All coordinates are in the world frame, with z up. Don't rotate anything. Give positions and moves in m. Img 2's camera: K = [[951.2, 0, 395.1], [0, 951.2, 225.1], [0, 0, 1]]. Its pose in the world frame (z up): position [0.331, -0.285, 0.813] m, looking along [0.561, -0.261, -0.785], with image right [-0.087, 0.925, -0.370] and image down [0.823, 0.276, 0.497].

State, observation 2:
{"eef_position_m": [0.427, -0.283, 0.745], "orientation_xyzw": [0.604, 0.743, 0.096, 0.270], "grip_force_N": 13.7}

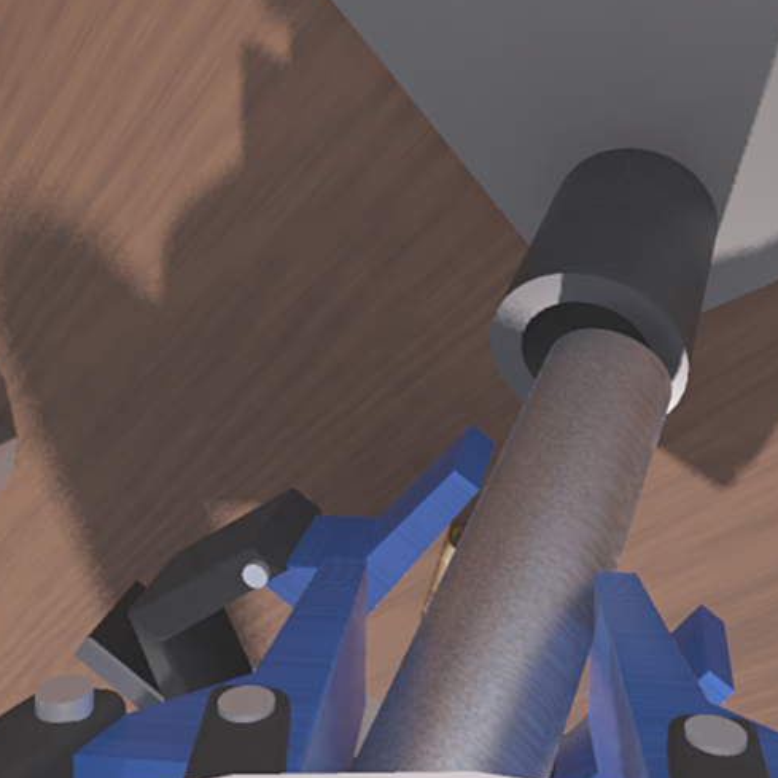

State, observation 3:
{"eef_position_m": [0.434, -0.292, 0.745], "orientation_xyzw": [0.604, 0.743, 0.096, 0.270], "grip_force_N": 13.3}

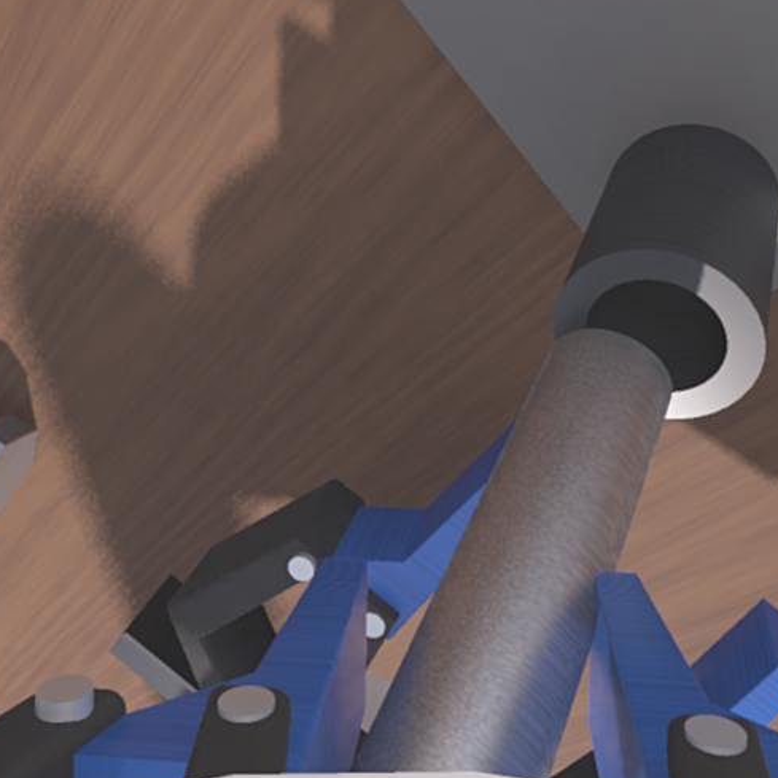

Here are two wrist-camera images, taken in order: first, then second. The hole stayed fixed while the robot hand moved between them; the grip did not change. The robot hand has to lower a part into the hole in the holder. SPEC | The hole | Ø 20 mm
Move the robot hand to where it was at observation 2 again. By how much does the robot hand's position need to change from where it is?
[-0.007, 0.009, 0.000]
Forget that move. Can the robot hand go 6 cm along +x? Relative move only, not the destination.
[0.060, 0.000, 0.000]
